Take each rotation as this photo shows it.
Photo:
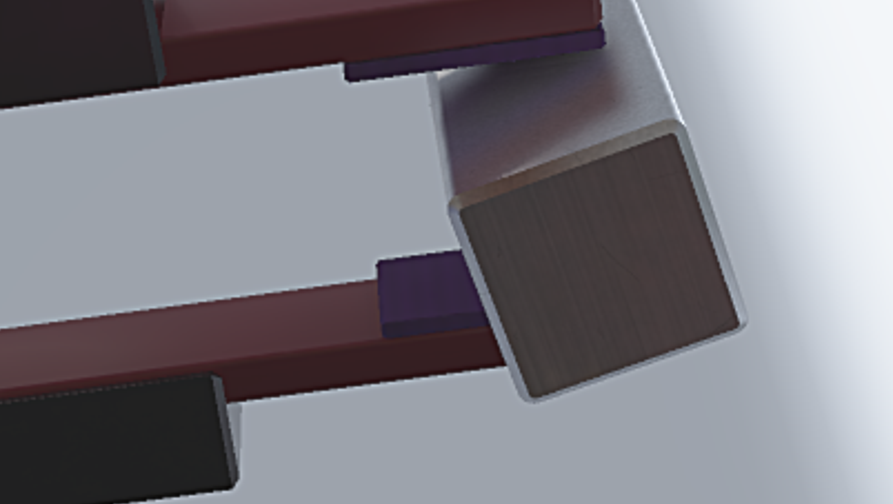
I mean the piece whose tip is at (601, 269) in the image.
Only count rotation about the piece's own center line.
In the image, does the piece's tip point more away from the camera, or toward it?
Toward
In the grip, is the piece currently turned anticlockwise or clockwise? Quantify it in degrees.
13° anticlockwise
